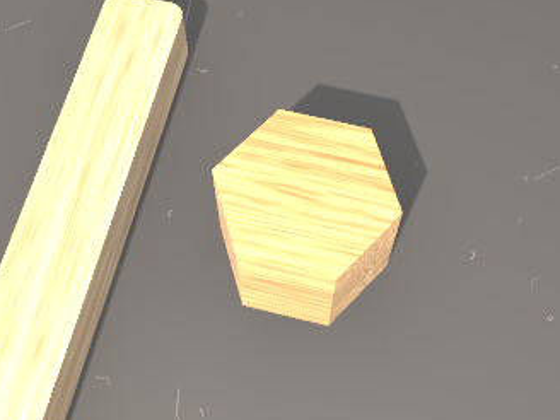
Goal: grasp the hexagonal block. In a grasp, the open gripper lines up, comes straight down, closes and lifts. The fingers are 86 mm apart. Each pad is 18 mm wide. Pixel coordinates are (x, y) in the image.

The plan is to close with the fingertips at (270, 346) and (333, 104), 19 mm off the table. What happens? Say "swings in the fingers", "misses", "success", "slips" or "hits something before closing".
success
